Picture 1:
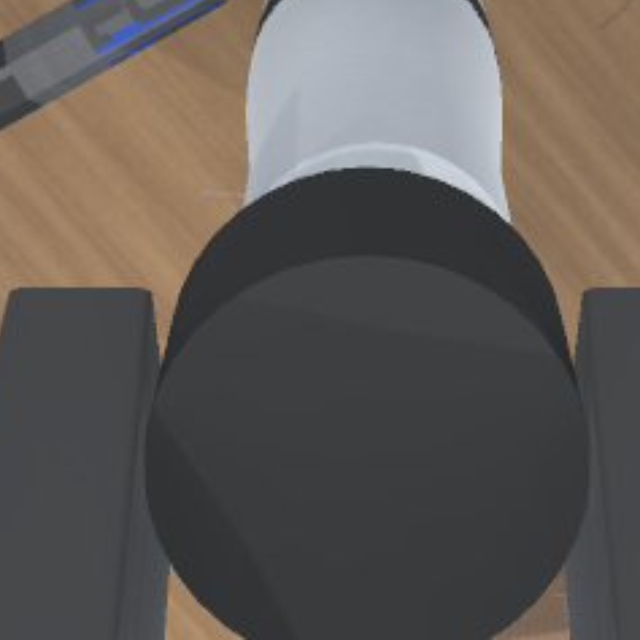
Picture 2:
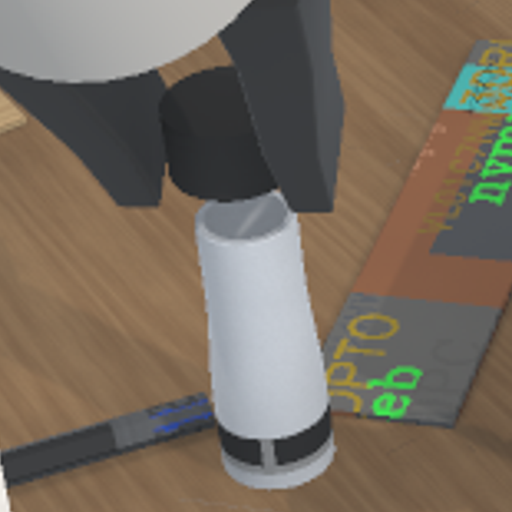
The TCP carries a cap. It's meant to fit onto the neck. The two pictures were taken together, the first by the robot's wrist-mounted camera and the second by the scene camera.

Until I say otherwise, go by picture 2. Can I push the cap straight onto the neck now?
Yes. It's lined up and straight, so slide it straight on.
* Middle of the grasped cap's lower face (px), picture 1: (367, 355)
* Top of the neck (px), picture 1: (376, 282)
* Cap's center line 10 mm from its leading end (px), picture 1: (367, 429)
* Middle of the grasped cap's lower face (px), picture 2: (234, 165)
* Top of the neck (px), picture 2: (245, 215)
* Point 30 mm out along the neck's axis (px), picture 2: (226, 84)
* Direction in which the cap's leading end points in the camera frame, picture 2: [0.04, 0.81, 0.59]
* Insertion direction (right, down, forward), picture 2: [0.04, 0.81, 0.59]
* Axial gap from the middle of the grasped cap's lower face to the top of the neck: 11.7 mm
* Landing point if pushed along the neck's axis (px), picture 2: (242, 215)
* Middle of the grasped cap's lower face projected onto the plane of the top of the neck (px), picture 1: (367, 282)
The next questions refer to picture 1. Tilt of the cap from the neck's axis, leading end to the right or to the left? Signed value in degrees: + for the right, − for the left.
0
